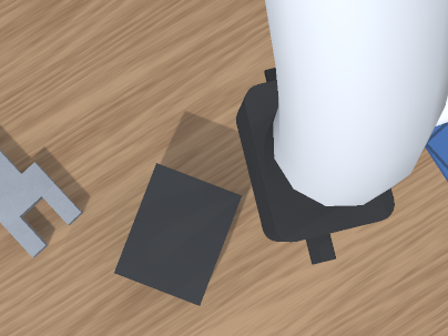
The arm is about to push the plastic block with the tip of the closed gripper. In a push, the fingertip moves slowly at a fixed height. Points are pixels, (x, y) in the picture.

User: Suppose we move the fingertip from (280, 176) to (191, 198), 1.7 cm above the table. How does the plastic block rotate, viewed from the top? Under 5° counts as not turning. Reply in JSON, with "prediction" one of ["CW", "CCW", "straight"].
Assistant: {"prediction": "CCW"}
